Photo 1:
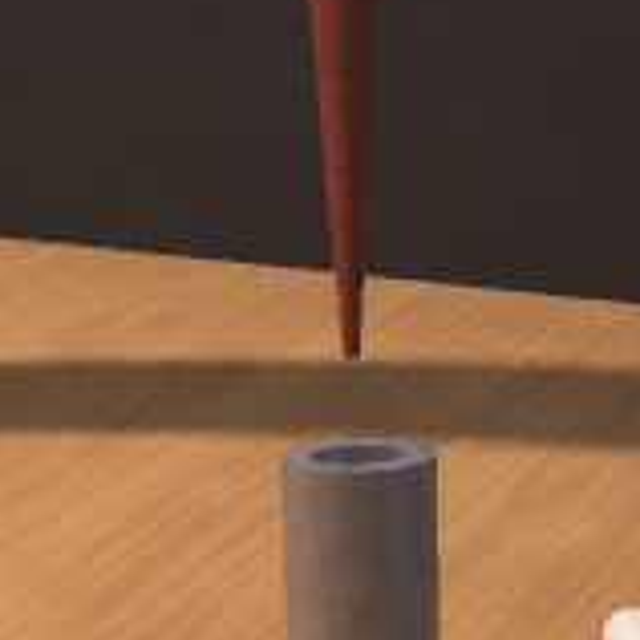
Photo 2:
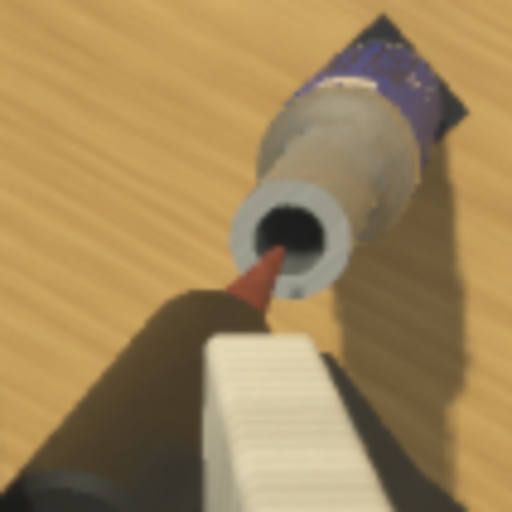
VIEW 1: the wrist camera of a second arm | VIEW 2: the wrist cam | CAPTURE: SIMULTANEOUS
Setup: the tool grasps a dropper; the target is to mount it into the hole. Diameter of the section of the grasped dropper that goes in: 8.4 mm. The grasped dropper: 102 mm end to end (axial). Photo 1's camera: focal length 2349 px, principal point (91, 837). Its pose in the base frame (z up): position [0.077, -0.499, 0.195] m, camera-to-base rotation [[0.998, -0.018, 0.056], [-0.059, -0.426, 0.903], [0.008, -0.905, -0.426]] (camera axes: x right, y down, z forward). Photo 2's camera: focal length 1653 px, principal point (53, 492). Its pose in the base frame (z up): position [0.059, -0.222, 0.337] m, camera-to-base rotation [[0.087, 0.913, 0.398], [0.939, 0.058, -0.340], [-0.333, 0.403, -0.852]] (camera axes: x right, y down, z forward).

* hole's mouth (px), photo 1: (358, 454)
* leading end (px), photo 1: (351, 356)
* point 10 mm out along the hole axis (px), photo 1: (356, 355)
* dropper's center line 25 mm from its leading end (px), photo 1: (346, 95)
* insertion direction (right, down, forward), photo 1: [0.06, 0.93, 0.36]
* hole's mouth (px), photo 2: (289, 240)
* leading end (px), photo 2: (278, 253)
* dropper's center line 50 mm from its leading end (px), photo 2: (204, 363)
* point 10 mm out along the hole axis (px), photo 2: (278, 256)
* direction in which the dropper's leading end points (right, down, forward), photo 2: [0.27, -0.35, 0.90]
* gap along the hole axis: 10 mm
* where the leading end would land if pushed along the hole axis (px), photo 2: (289, 236)
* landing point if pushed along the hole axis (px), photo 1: (353, 455)
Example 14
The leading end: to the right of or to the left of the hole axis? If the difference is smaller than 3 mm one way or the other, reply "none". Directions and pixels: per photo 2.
none
